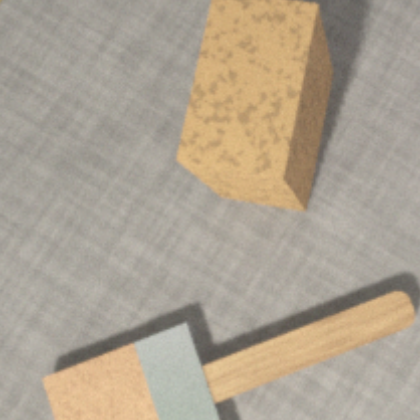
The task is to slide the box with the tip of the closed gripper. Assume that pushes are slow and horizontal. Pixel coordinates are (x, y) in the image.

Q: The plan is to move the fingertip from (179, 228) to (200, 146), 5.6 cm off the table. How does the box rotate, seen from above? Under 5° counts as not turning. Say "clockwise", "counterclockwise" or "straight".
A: clockwise
